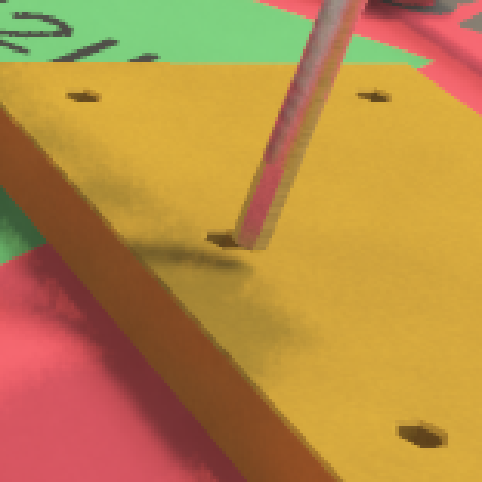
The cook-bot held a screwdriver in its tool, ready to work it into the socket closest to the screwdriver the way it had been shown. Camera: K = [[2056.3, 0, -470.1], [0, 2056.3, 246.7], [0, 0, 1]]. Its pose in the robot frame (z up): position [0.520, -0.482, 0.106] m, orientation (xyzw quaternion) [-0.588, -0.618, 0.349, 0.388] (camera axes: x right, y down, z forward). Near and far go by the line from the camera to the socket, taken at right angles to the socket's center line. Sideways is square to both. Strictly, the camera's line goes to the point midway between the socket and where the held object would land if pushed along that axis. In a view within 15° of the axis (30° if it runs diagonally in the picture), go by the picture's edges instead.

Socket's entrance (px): x=225, y=238
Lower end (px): x=247, y=244
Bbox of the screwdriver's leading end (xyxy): [230, 236, 265, 252]
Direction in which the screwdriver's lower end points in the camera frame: [-0.18, 0.86, 0.47]
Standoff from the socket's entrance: 2 mm
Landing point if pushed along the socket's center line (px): x=242, y=264
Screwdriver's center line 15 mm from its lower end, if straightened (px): x=280, y=116
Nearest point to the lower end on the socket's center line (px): x=230, y=218
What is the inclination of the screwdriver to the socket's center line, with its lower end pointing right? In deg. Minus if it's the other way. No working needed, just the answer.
-6
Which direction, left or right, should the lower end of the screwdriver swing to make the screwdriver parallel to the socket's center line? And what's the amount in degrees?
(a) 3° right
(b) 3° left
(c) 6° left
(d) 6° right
d
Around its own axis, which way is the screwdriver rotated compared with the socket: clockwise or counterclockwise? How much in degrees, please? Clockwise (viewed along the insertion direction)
Unclear from this view: somewhere between 0° and 38° counterclockwise. I'd look again from closer, or from another side.
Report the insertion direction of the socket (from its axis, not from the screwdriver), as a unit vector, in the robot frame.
[0.00, 0.00, -1.00]
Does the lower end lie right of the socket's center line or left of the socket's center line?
Right
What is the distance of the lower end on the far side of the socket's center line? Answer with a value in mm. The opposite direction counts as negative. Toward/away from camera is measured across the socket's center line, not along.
-6
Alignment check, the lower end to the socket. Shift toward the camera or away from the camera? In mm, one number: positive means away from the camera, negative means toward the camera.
6
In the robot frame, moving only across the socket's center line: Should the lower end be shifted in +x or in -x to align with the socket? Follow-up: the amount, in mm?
6 mm -x
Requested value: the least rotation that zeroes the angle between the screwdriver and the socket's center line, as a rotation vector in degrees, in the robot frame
[6, -1, 0]
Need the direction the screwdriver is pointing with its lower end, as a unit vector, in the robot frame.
[-0.02, -0.11, -0.99]
